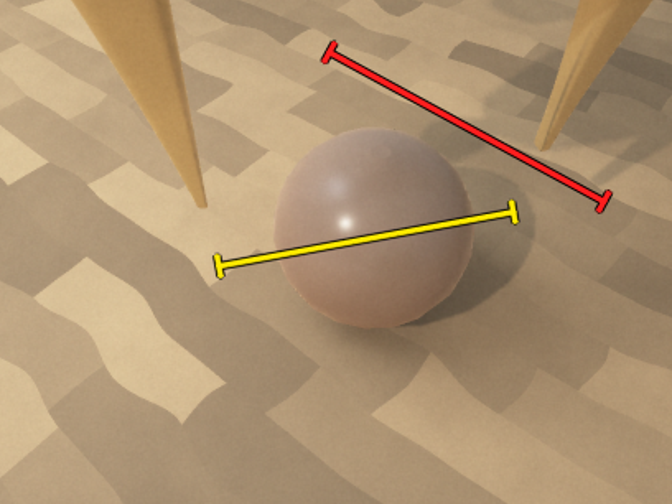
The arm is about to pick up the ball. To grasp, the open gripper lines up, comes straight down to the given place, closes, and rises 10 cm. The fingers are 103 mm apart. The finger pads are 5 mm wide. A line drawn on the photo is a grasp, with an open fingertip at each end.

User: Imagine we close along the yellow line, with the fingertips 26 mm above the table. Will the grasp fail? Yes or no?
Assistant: No
